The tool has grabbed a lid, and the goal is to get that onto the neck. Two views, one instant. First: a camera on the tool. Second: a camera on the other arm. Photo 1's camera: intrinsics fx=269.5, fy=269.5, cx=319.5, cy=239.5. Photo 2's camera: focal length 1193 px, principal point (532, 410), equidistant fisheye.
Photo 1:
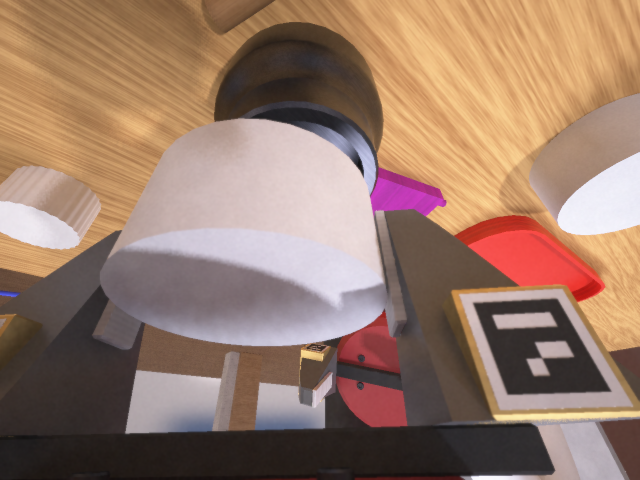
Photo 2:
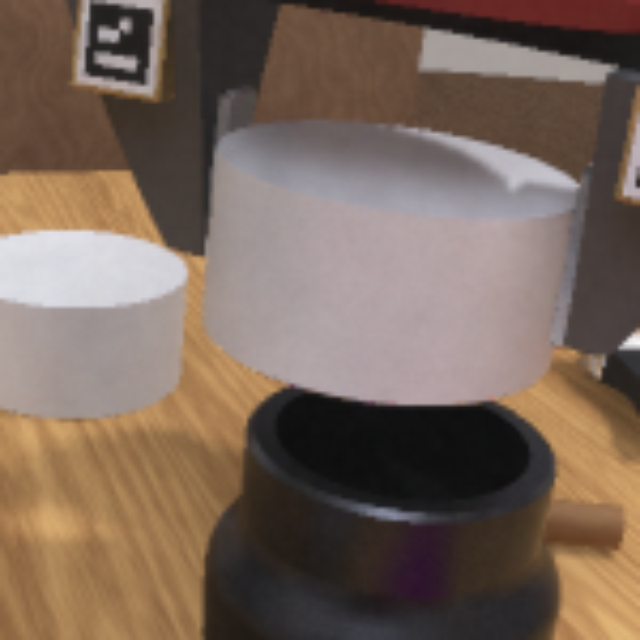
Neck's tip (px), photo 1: (298, 183)
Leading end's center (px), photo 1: (268, 215)
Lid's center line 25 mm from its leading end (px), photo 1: (257, 294)
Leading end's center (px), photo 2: (377, 329)
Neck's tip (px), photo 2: (403, 435)
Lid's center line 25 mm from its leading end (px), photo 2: (398, 185)
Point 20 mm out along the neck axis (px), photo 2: (419, 325)
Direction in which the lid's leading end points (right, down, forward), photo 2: [-0.18, 0.90, 0.40]
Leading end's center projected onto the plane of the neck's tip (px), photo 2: (366, 417)
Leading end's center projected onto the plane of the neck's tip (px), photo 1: (272, 177)
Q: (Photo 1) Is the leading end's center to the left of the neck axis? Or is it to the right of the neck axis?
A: Left
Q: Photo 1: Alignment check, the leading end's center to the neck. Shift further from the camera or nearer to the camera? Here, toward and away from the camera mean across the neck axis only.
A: Further
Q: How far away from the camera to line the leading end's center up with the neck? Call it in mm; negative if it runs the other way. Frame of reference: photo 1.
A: 1
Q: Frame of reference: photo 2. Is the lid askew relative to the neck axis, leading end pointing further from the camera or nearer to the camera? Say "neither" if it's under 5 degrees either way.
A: neither
